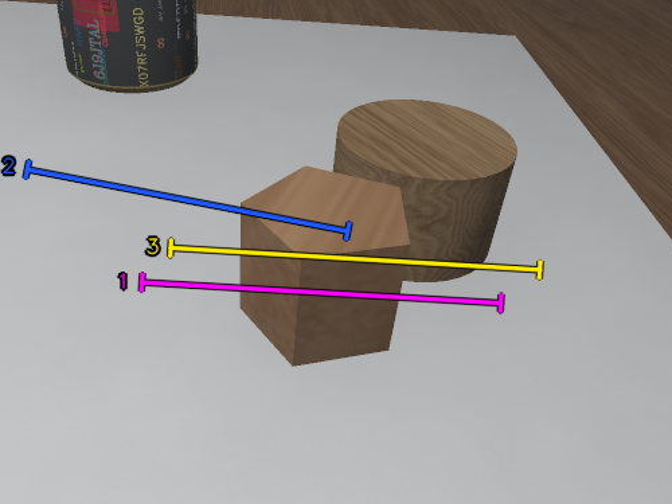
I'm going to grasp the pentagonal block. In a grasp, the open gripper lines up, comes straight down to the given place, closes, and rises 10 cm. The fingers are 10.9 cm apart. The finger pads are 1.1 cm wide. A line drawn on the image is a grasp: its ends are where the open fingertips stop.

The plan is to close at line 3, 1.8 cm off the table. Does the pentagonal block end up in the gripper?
Yes.
